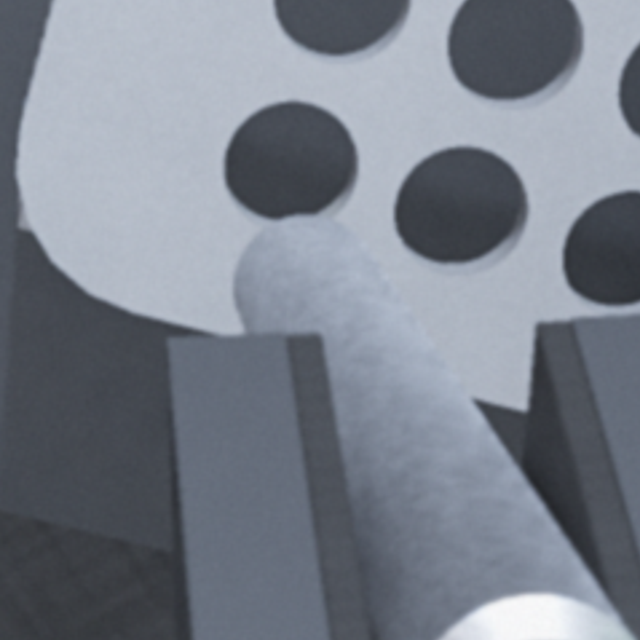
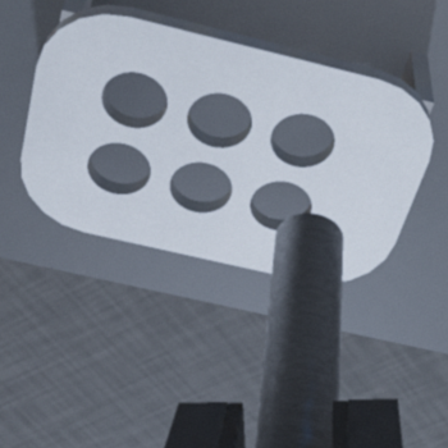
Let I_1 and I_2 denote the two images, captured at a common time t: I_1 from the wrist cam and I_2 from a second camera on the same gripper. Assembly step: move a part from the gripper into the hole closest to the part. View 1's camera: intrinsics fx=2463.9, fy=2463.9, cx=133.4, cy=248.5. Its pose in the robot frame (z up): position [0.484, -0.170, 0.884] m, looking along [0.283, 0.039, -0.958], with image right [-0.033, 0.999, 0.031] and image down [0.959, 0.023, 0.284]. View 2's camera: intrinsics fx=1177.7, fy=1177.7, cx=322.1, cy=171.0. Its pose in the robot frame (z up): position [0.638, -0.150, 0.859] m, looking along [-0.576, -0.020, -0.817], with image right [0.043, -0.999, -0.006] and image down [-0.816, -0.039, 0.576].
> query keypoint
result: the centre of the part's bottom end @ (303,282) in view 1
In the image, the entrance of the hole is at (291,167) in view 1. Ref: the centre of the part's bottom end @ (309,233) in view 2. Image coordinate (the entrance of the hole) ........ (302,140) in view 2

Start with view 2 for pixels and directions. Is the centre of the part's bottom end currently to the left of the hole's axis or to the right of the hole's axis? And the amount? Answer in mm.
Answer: 1.5 mm right

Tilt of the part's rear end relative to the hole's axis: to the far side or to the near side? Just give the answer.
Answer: far side

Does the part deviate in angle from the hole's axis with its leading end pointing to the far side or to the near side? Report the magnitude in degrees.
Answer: 4° to the near side

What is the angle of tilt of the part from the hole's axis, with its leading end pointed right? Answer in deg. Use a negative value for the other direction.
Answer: +1

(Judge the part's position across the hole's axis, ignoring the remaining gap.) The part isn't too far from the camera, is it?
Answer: No, it isn't.

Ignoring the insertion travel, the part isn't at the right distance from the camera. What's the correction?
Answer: Move it farther from the camera.
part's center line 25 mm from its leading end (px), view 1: (356,383)
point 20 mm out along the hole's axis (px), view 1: (317,239)
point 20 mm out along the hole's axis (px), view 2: (300,215)
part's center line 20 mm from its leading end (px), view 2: (303,335)
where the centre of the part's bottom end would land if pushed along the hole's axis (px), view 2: (312,134)
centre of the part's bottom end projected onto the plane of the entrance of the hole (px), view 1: (271,183)

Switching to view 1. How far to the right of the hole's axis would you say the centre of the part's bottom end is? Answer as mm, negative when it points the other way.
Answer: -1.9

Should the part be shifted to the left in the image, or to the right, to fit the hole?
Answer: It should be shifted to the right.

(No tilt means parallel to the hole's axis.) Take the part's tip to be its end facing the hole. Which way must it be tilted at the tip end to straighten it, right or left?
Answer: right

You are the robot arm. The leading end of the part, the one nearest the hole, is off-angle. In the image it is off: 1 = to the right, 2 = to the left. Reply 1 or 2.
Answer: 2
